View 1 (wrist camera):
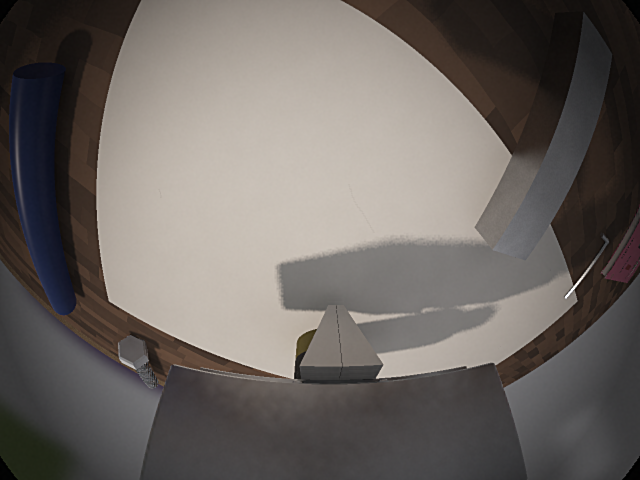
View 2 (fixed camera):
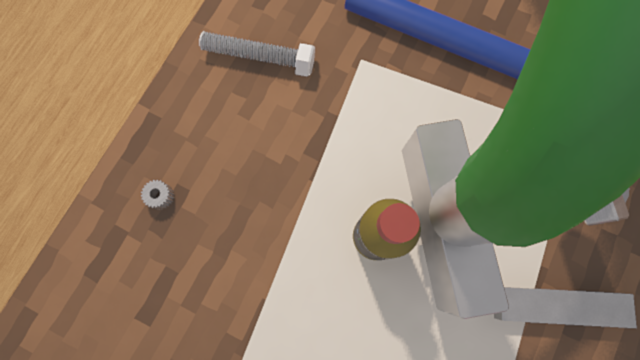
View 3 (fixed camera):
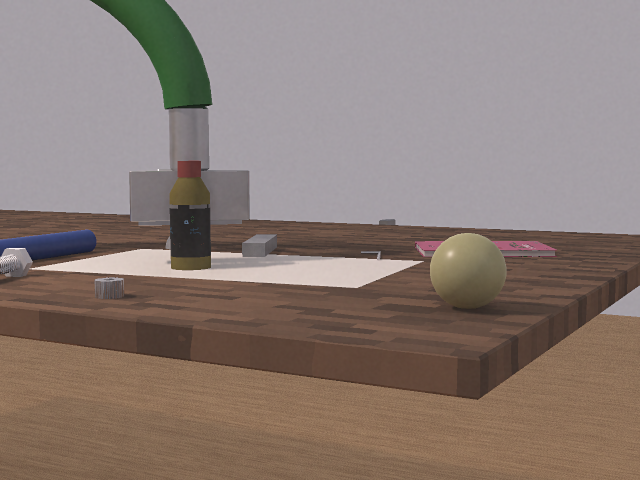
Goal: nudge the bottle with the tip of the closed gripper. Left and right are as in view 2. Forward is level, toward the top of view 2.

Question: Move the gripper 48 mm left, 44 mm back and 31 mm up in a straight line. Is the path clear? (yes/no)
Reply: no
